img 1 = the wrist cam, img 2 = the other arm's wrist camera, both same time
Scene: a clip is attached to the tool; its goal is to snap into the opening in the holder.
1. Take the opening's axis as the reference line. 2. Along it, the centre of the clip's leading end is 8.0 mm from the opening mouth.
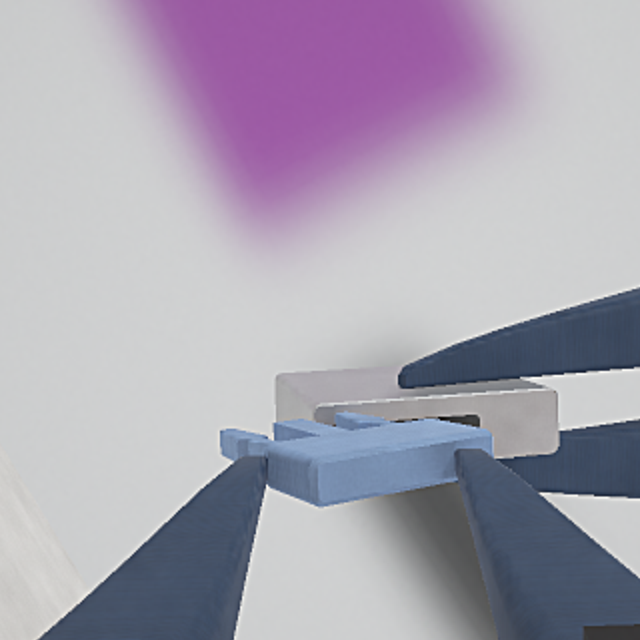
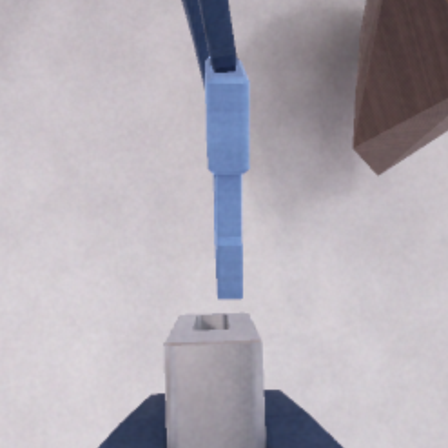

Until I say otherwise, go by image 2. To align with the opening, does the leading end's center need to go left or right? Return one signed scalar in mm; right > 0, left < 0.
-4

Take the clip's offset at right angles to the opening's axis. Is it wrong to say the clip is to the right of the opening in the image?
No

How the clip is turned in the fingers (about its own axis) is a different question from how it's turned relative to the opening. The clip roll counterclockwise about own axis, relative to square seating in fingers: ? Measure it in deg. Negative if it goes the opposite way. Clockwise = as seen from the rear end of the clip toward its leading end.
1

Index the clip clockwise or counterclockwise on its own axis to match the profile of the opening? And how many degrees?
1° clockwise

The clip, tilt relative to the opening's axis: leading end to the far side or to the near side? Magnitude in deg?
18° to the far side

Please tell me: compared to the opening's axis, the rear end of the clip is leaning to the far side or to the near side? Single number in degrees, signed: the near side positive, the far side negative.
18

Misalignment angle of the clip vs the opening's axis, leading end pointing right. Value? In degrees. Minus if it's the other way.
-1

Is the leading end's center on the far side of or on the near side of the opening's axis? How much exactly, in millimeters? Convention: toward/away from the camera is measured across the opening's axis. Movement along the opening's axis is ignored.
28 mm to the far side

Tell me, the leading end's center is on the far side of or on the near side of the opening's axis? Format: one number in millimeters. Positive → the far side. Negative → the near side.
28

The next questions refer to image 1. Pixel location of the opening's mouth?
[406, 434]

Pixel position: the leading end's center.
[287, 433]

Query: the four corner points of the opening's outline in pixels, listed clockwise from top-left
[330, 425], [479, 414], [480, 442], [331, 454]

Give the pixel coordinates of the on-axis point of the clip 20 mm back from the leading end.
[333, 445]

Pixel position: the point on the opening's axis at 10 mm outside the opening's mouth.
[419, 442]

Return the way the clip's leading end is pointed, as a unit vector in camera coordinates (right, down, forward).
[-0.52, -0.03, 0.85]

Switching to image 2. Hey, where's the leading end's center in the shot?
[227, 275]

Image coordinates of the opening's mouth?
[211, 321]

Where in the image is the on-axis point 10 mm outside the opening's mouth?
[209, 270]

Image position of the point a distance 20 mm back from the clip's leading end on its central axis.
[226, 189]

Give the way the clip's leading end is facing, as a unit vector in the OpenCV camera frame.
[0.01, 0.94, 0.33]

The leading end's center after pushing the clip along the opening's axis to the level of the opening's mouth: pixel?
[228, 310]

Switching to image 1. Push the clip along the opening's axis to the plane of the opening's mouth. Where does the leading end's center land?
[281, 426]

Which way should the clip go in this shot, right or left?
It should go right.

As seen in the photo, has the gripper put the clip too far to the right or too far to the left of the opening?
It has put it too far to the left.

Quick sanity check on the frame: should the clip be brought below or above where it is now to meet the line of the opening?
Below

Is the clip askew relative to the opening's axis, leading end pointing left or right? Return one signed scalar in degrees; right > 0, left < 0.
-18
